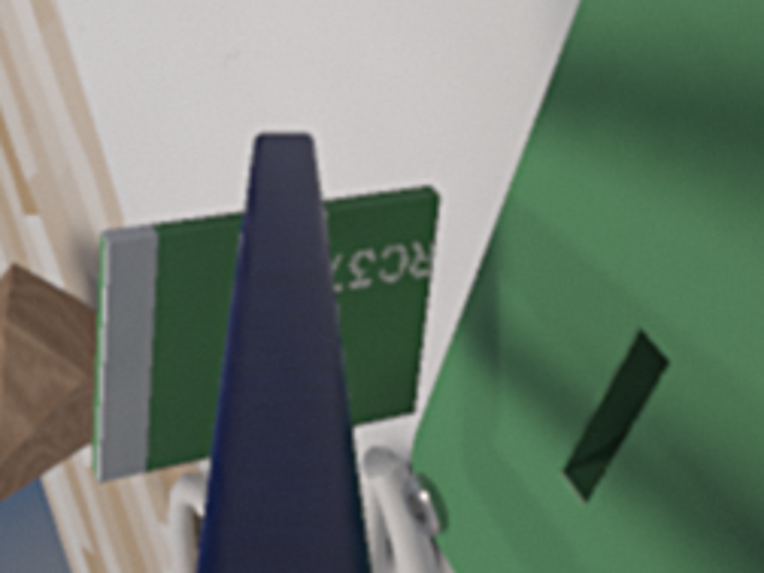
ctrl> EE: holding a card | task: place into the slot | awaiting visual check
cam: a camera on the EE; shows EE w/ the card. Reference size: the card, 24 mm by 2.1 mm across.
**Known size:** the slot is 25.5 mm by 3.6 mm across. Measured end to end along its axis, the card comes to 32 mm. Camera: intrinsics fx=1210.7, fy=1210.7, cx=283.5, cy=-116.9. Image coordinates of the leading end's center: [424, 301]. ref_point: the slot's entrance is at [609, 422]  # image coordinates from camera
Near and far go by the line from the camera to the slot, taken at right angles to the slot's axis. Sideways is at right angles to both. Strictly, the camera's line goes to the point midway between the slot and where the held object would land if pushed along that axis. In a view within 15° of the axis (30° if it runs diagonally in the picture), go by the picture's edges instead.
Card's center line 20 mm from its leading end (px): [229, 336]
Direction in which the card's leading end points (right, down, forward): [0.93, -0.03, 0.37]
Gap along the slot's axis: 8.2 mm
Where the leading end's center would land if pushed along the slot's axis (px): [490, 268]
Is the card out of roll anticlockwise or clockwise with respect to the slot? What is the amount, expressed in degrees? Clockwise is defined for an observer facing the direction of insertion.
22° anticlockwise
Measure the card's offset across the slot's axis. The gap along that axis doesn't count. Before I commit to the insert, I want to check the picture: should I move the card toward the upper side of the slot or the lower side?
Move it toward the lower side in the picture.
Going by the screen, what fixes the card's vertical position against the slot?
Bring it lower
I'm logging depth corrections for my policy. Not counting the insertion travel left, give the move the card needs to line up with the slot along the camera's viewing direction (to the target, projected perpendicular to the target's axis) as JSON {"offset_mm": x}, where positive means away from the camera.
{"offset_mm": -5.6}
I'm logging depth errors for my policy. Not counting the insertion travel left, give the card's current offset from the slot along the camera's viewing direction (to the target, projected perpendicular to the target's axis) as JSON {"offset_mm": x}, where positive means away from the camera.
{"offset_mm": 5.6}
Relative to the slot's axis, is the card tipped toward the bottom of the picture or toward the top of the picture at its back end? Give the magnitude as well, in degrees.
14° up
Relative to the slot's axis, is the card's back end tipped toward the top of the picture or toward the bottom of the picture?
Up
